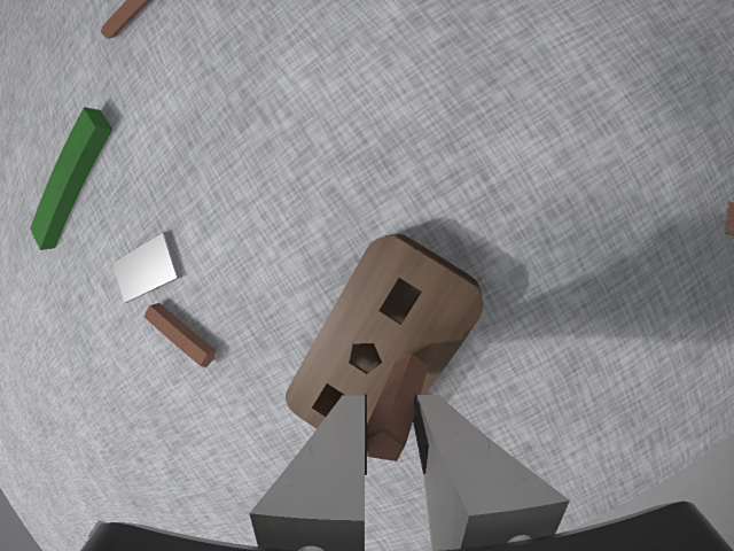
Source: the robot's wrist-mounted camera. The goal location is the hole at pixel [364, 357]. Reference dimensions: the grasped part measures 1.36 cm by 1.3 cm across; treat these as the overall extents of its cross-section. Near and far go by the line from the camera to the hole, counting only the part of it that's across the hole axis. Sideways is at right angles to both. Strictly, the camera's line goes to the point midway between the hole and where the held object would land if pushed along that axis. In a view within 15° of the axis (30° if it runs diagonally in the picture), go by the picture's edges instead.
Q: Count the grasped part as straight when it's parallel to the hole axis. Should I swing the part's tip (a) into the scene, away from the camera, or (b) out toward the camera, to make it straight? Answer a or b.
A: a
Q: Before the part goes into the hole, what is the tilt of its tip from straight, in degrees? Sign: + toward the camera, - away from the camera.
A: +6°
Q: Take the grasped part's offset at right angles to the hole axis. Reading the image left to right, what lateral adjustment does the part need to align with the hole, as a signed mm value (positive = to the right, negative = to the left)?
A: -19.3 mm
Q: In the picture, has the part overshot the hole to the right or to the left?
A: It has overshot to the right.
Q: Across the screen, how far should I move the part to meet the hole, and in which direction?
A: 19.3 mm to the left
